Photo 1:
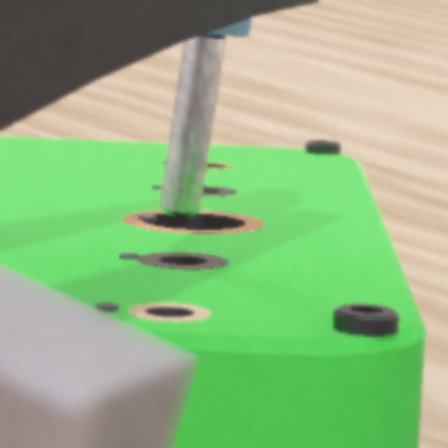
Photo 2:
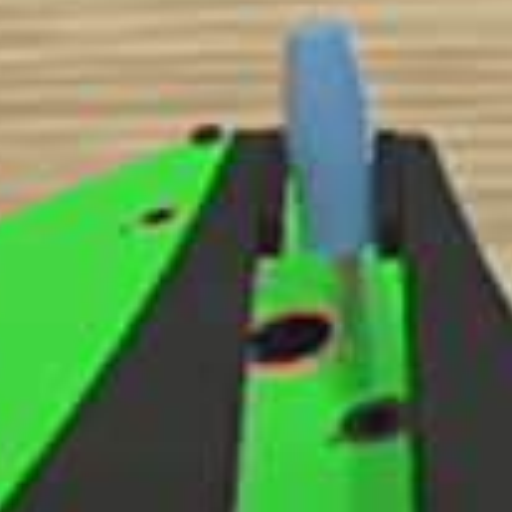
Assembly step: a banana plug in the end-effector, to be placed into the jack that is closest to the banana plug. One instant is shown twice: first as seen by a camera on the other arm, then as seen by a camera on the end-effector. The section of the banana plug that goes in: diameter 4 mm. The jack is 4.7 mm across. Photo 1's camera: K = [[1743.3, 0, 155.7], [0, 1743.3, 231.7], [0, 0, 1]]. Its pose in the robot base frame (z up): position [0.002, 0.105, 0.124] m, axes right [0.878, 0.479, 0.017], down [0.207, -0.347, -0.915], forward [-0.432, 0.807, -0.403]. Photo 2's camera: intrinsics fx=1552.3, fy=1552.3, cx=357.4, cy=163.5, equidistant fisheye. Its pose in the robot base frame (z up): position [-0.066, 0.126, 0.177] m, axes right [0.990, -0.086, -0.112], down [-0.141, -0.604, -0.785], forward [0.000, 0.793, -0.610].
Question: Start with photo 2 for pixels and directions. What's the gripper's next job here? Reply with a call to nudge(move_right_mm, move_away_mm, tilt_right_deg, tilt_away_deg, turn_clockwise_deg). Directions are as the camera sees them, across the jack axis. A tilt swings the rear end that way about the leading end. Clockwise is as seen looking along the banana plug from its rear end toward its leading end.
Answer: nudge(0.9, -0.7, -7, 0, 0)
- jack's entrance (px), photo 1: (183, 260)
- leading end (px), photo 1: (178, 213)
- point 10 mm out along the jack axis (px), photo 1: (187, 157)
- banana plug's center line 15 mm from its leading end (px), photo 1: (201, 60)
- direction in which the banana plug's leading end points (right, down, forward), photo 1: [-0.14, 0.97, 0.22]
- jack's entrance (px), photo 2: (377, 420)
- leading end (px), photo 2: (359, 386)
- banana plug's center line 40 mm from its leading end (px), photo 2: (314, 35)
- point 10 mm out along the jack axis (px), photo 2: (356, 344)
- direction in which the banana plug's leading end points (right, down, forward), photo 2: [0.11, 0.90, 0.41]
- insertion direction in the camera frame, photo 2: [0.23, 0.88, 0.42]
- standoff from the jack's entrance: 4 mm
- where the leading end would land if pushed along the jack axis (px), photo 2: (368, 419)
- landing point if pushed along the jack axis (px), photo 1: (177, 258)

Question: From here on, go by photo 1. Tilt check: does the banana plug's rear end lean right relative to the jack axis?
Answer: yes

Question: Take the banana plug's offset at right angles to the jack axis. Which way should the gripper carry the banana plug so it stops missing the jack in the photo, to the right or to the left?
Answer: It should carry it to the right.
